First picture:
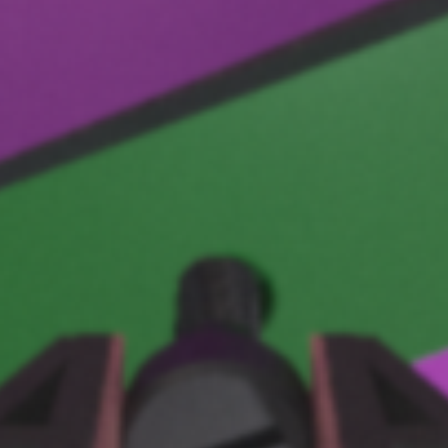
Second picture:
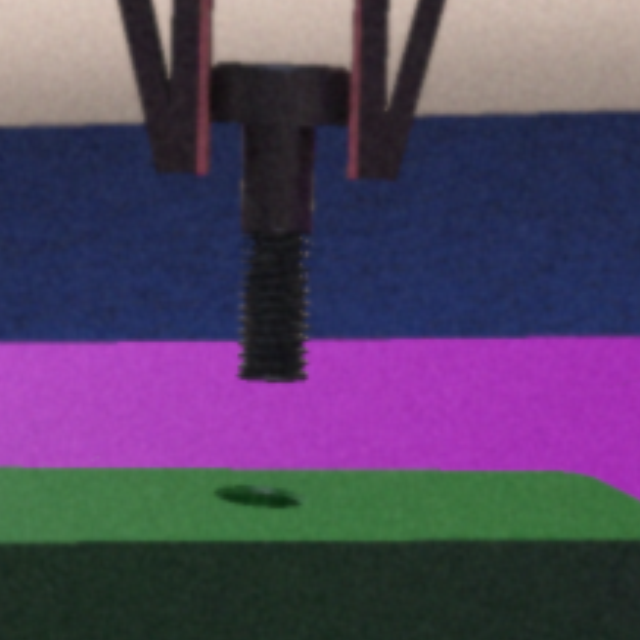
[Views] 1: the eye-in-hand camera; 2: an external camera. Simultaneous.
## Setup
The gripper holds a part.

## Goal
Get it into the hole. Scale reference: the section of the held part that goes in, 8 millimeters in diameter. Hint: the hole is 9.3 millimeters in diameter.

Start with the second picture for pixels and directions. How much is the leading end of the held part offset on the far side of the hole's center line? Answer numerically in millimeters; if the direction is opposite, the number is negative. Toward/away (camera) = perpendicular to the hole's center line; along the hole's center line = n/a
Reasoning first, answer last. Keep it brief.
The second picture: tip at (272, 379), hole at (261, 496)
The first picture: tip at (217, 290), hole at (227, 298)
Let g be the gap along the axis, d the offset away from the second picture's camera, and s the offset to the right in the second picture
s ≈ 0.0 mm
In the second picture it looks 12.7 mm out along the axis: 0.98 g + 0.22 d = 12.7
In the first picture it looks -0.6 mm out along the axis: 0.3 g + 0.93 d + 0.19 s = -0.6
Solving: g = 14.1 mm, d = -5.2 mm
Final answer: -5.2
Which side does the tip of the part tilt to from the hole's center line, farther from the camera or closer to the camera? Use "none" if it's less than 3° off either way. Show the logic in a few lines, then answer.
If it were straight, the part would be seen about 80° from end-on
It's seen about 84° from end-on
Its tail end leans 84 - 80 = 4° farther from the camera, so its tip points closer to the camera
Final answer: closer
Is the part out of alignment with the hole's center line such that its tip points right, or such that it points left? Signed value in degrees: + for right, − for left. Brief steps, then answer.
Tip at (272, 379)
30 mm back along its center line: (280, 100)
If it were straight, that would be at (298, 102)
The difference has a component of 18.5 px left
At about 9.43 px/mm, that's 18.5 / 9.43 = 2.0 mm
Its tail end leans asin(2.0 / 30) = 4° that way, so its tip points right
Final answer: +4
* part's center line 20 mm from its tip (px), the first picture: (217, 379)
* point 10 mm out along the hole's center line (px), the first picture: (221, 329)
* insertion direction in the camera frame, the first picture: [0.07, -0.10, 0.99]
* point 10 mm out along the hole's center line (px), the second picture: (269, 408)
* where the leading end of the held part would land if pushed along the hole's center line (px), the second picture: (260, 507)
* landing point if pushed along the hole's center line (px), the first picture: (226, 250)
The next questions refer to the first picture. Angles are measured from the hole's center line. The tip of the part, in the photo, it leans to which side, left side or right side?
left
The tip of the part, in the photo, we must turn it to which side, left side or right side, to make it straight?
right
